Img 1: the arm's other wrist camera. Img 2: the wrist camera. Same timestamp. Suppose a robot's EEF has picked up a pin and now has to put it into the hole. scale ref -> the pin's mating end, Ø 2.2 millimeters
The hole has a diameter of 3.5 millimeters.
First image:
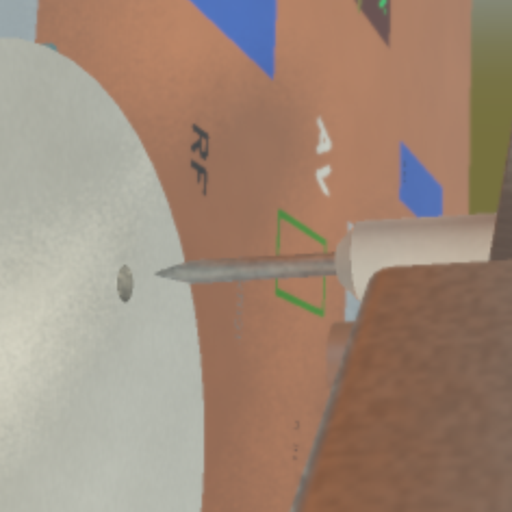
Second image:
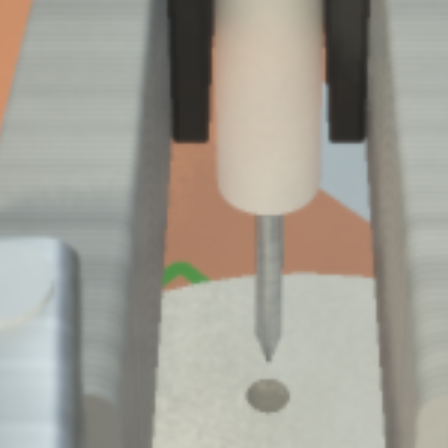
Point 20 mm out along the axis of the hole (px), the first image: (337, 279)
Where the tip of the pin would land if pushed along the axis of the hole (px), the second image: (268, 380)
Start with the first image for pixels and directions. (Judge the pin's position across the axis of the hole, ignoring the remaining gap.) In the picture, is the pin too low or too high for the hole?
It's too high in the picture.
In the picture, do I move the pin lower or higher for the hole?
Move it lower in the picture.
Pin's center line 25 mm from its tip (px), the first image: (420, 258)
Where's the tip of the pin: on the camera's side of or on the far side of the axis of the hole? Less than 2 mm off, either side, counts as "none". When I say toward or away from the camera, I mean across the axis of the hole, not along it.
none
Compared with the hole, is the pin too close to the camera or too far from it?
Too far
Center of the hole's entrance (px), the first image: (125, 283)
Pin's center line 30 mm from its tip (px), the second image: (268, 68)
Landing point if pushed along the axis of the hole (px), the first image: (130, 274)
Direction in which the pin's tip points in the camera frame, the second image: [0.00, 0.83, 0.56]
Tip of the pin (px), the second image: (268, 360)
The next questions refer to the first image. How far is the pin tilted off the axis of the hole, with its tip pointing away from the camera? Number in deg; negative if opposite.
-1.3
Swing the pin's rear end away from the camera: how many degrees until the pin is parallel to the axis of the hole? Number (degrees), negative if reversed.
-1.3
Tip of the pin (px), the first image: (155, 274)
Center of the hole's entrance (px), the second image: (267, 395)
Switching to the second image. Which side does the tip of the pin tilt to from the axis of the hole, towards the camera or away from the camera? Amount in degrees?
Towards, 2.3 degrees
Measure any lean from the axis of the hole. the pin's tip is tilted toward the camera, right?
yes
